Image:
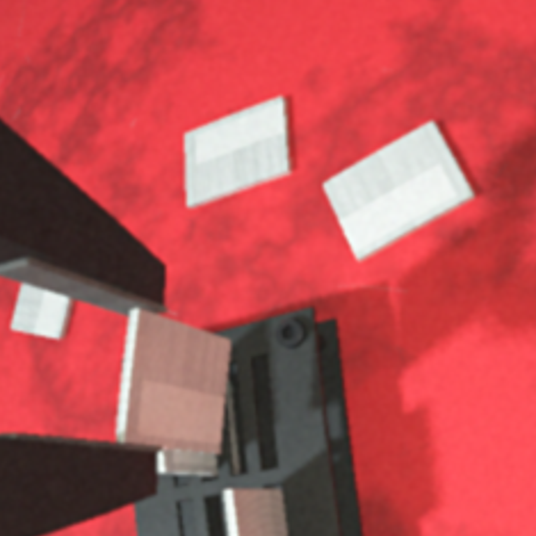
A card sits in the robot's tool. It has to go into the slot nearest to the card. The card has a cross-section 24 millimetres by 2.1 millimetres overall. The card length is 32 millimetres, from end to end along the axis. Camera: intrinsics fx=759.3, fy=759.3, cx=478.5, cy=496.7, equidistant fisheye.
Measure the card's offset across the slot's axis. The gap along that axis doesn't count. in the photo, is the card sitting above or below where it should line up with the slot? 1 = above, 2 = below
1
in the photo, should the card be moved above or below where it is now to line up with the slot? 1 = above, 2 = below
2
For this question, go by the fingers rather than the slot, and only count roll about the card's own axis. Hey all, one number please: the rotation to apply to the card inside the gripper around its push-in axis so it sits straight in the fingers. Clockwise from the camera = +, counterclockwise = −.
-5°
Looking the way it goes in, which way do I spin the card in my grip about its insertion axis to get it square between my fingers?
Counterclockwise
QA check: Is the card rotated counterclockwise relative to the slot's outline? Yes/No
No
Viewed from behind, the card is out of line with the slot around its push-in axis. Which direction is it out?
Clockwise
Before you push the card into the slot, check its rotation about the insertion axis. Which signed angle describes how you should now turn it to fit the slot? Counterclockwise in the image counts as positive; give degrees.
+13°
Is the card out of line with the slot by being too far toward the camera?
No
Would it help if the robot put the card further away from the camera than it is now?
No
